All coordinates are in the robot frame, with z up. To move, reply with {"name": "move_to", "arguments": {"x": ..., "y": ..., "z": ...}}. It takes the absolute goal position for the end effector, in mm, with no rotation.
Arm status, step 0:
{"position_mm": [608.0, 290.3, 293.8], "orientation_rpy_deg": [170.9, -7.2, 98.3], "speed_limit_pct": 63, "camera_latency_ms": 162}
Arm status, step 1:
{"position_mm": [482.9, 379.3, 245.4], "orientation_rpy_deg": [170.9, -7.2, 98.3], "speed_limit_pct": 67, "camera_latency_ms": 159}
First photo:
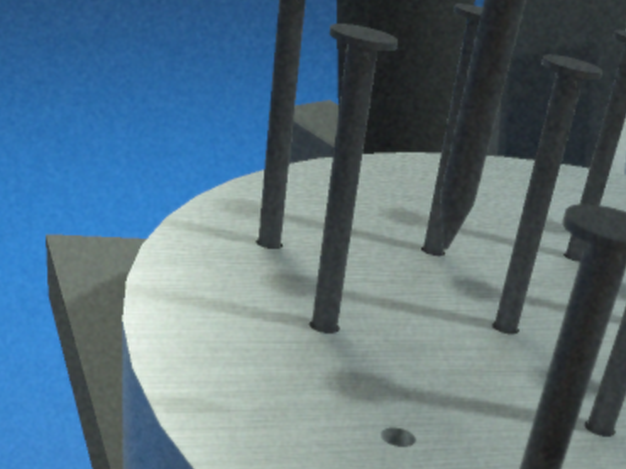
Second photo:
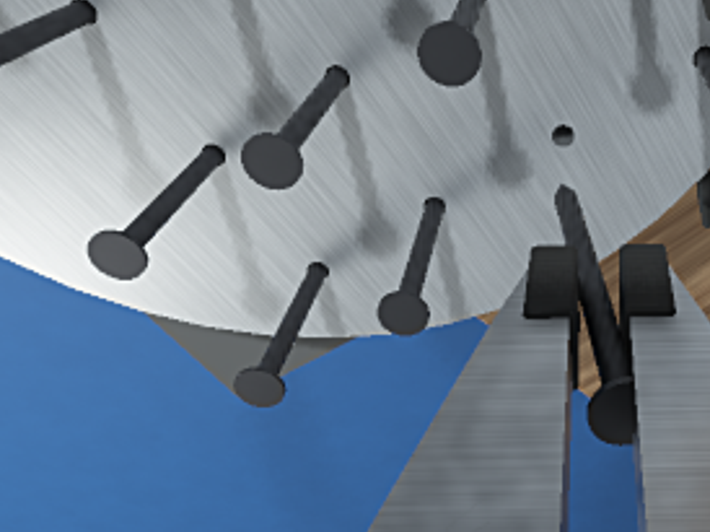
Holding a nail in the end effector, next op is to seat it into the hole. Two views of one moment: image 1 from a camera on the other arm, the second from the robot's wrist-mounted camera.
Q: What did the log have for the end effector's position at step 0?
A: [608.0, 290.3, 293.8]

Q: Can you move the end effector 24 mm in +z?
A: {"name": "move_to", "arguments": {"x": 482.9, "y": 379.3, "z": 269.4}}

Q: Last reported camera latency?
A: 159 ms
